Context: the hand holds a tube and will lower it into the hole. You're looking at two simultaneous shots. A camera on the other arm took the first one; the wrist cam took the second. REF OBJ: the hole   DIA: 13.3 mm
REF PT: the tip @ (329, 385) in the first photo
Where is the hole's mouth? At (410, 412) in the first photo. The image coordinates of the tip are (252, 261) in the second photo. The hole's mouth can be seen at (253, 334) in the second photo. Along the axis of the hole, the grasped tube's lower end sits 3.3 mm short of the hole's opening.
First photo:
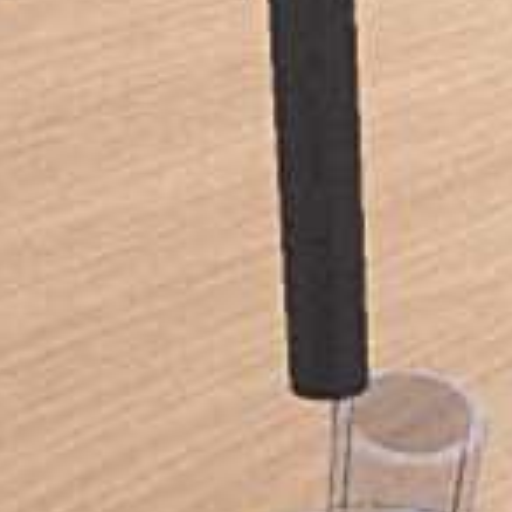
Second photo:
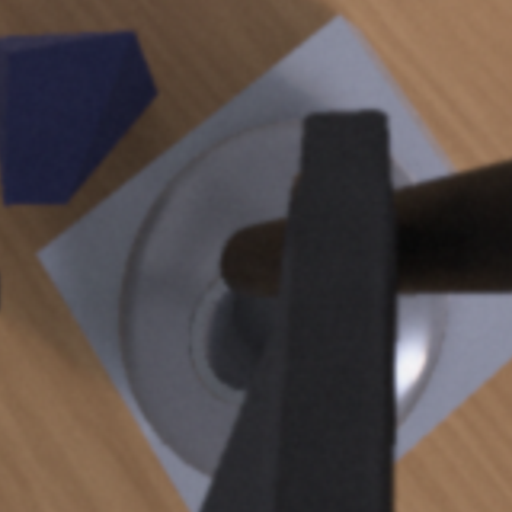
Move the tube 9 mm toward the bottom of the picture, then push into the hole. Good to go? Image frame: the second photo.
No. Swing the tube's rear end 16° to the left and 6° toward the bottom of the picture, pivoting on its tip. Then make that move, and slide it straight in.
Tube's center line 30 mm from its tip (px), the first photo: (316, 104)
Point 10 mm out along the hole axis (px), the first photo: (418, 338)
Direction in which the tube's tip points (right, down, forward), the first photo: [0.05, 0.93, 0.37]
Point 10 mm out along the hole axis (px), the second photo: (243, 345)
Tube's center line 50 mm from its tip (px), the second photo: (329, 250)
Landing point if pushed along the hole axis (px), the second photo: (255, 258)
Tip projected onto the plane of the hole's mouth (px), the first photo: (328, 408)

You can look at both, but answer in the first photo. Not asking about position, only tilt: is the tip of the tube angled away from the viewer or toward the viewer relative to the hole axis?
Toward

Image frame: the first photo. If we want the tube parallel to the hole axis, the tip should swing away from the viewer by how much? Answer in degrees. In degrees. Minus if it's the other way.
16

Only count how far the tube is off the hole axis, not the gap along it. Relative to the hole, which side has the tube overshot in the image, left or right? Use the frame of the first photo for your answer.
Left

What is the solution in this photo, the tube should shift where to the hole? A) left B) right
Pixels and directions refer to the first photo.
B
